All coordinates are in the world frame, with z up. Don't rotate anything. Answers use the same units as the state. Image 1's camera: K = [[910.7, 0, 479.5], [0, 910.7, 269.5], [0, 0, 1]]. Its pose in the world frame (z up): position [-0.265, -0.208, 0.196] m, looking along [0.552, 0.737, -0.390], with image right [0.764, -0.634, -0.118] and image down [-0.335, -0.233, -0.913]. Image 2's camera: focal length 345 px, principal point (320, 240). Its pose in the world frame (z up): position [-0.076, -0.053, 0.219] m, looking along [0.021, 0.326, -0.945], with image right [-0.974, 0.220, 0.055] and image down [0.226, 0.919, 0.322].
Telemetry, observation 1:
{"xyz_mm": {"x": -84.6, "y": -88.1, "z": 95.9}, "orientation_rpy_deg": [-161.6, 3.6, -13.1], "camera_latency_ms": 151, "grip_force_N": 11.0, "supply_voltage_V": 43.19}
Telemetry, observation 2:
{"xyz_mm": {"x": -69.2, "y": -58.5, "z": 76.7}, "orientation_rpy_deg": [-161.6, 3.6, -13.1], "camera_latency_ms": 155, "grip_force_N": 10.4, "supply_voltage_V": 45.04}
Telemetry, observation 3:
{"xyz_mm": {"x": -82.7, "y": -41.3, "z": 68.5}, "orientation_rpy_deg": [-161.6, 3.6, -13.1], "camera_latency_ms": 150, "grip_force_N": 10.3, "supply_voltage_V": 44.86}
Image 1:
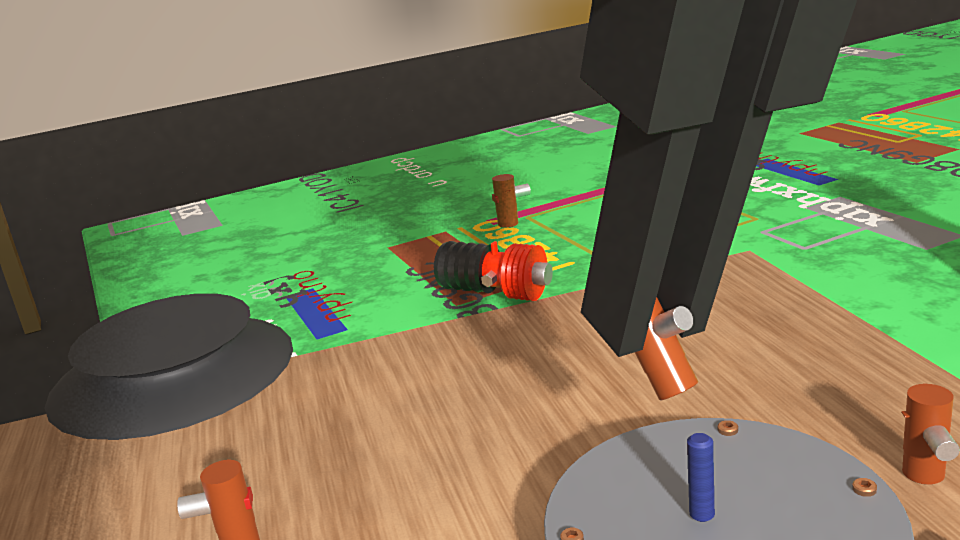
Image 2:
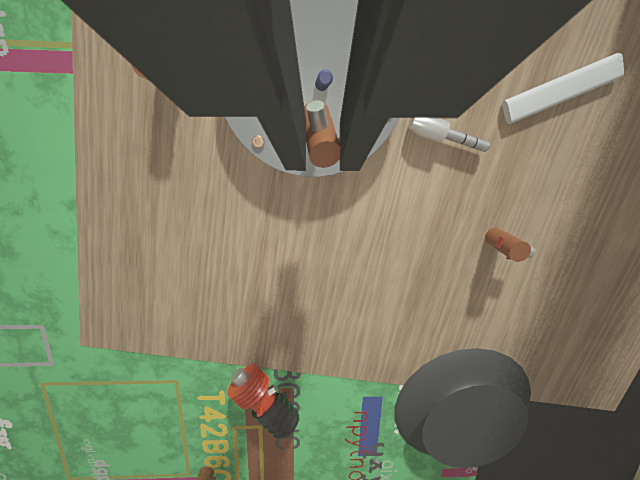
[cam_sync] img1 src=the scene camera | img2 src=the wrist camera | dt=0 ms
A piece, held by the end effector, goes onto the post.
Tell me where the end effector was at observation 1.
{"x": -84.6, "y": -88.1, "z": 95.9}
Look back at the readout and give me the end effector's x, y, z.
{"x": -82.7, "y": -41.3, "z": 68.5}
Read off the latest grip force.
10.3 N
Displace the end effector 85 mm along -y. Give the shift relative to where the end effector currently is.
{"x": 0.0, "y": -85.0, "z": 0.0}
